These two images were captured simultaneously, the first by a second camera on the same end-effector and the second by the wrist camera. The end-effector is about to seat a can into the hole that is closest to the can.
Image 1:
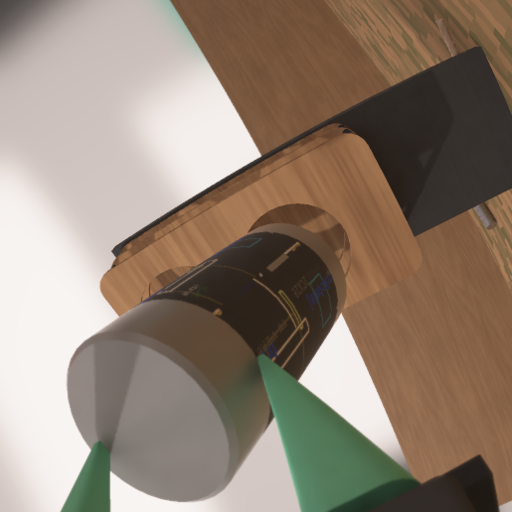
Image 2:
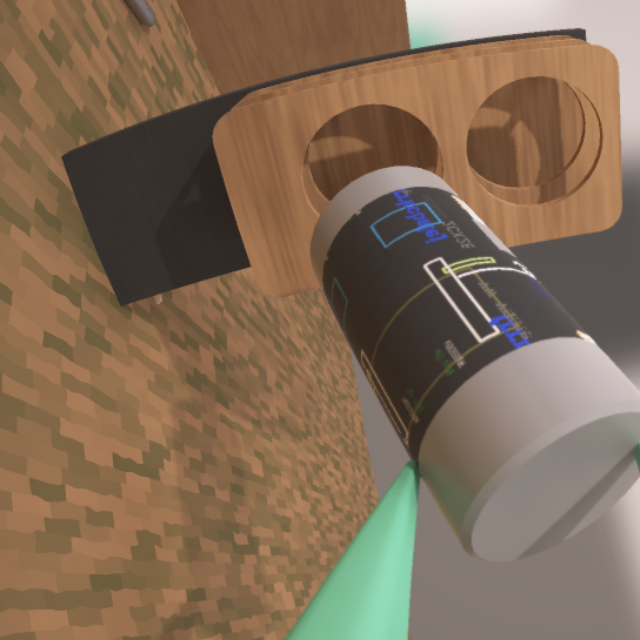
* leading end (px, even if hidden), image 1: (286, 282)
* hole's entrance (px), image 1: (297, 256)
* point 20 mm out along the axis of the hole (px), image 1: (298, 269)
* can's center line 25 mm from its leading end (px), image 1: (268, 300)
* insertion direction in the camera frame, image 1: [0.09, -0.53, 0.84]
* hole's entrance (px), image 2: (372, 173)
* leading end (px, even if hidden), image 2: (385, 236)
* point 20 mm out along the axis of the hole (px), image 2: (372, 187)
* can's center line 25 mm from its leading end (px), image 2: (409, 271)
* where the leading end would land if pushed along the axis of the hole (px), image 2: (383, 191)
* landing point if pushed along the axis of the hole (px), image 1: (283, 245)

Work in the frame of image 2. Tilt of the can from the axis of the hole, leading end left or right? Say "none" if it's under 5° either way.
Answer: left

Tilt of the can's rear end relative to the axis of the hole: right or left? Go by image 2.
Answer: right

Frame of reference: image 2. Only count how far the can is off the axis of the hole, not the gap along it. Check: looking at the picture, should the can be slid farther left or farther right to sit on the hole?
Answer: Farther left

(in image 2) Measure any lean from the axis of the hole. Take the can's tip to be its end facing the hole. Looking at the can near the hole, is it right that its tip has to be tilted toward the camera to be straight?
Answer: No

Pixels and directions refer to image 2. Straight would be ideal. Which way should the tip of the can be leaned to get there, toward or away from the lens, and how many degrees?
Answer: Away from the lens, 10°

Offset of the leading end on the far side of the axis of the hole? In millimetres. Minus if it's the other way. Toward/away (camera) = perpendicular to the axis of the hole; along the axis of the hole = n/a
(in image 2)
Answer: 9.2

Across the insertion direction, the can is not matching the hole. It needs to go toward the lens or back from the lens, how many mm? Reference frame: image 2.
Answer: Toward the lens, 9.2 mm.

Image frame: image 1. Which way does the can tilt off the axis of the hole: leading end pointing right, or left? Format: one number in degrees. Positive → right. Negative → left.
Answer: 21

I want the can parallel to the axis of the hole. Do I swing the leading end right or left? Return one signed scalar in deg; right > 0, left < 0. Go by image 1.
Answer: -21
